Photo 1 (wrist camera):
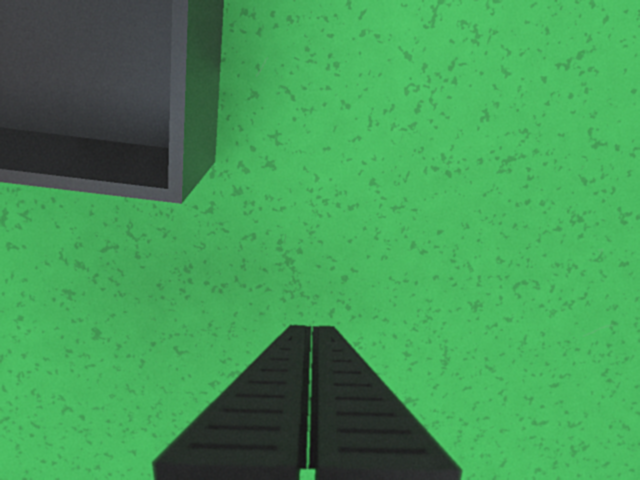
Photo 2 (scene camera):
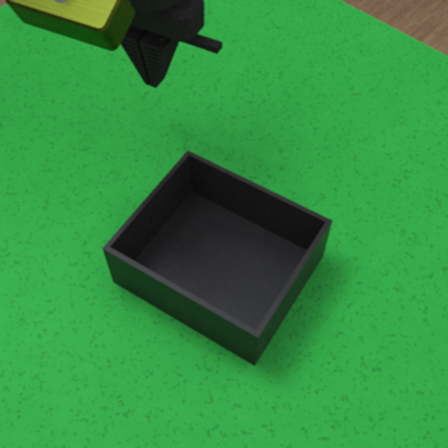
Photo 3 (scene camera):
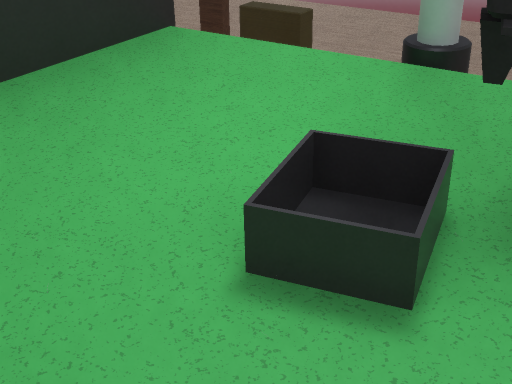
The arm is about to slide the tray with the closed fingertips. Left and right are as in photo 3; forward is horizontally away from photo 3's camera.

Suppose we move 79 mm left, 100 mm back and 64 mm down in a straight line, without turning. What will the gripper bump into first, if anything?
The tray
